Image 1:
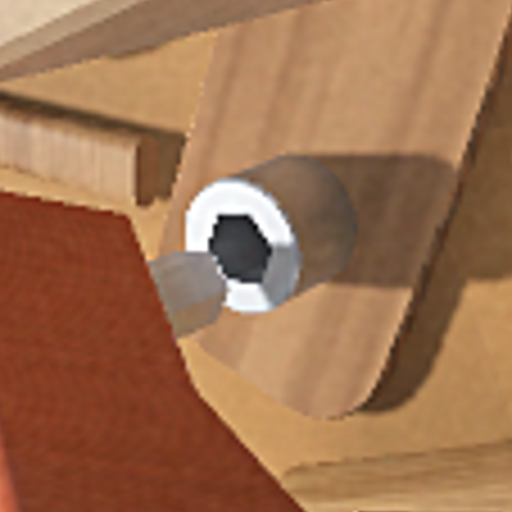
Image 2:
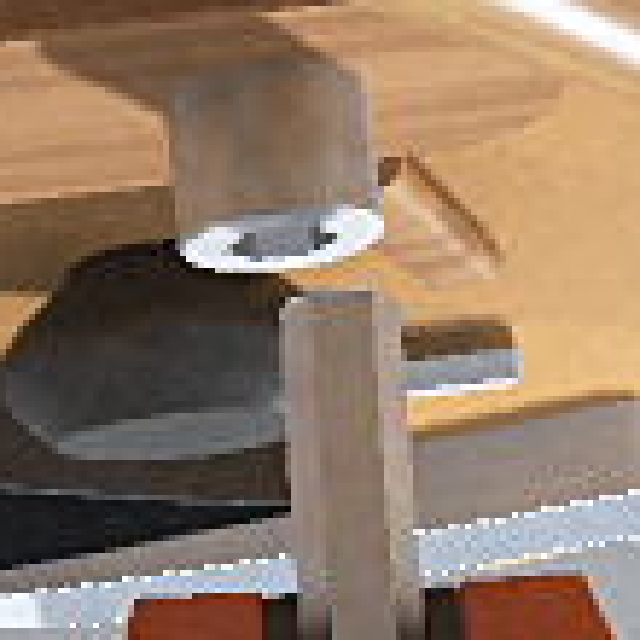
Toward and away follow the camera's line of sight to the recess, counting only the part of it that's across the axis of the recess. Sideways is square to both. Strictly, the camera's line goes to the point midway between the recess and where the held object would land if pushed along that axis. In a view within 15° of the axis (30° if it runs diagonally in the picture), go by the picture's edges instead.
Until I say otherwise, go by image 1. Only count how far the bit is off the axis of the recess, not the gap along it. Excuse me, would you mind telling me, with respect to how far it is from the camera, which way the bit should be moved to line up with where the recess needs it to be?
Nearer the camera

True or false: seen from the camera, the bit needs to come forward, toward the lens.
True

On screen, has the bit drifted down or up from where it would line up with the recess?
Down
